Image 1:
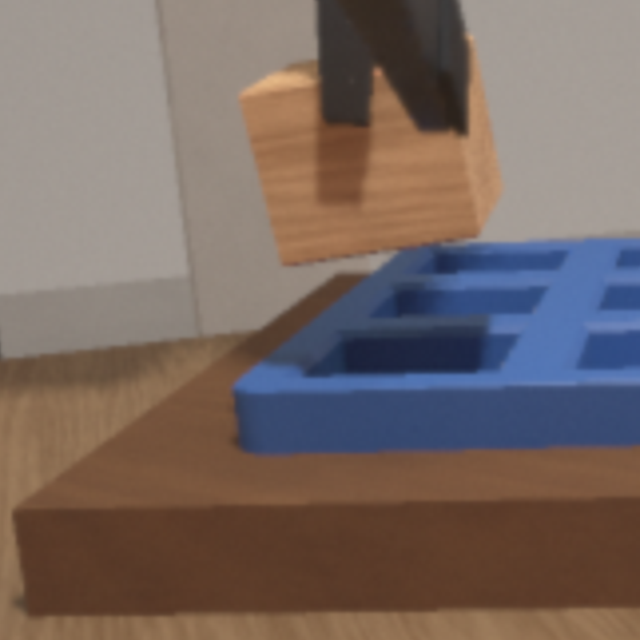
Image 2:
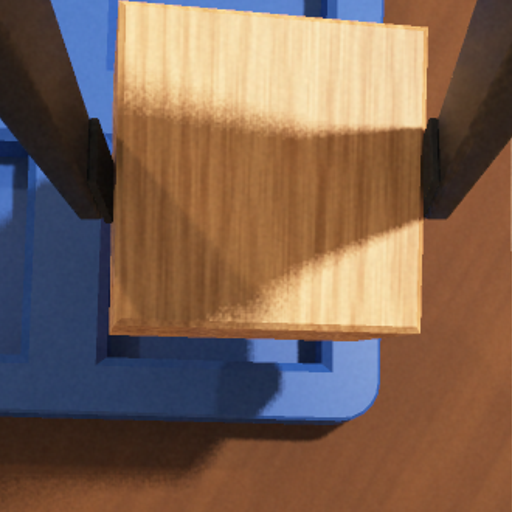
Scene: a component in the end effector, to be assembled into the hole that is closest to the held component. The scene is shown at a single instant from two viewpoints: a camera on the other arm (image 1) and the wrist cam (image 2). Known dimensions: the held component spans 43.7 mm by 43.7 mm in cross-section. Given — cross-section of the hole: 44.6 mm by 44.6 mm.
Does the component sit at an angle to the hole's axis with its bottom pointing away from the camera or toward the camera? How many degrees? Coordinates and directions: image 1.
Away, 4 degrees
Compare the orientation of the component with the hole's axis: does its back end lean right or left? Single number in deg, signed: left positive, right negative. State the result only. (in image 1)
+8
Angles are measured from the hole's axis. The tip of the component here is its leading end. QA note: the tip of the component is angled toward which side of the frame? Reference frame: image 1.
Right
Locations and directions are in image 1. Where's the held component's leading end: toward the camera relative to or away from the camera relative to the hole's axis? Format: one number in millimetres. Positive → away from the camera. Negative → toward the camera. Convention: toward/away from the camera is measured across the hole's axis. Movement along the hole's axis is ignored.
-1.9
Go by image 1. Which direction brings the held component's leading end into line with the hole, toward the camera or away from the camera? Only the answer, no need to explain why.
Away
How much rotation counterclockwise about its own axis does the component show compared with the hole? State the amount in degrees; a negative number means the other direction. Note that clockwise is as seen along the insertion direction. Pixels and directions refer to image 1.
+1
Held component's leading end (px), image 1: [399, 229]
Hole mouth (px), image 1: [412, 349]
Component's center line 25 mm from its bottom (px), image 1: [374, 119]
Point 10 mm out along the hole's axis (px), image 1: [408, 307]
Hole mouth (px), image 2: [218, 252]
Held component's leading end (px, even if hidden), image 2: [235, 215]
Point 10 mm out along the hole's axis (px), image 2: [220, 240]
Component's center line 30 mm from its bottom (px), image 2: [265, 182]
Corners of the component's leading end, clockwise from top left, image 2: [118, 87], [352, 104], [347, 336], [114, 329]
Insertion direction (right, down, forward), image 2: [-0.09, 0.08, 0.99]
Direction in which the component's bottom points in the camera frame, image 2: [-0.18, -0.03, 0.98]
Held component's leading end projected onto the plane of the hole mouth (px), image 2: [227, 253]
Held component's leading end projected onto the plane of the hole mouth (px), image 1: [409, 351]
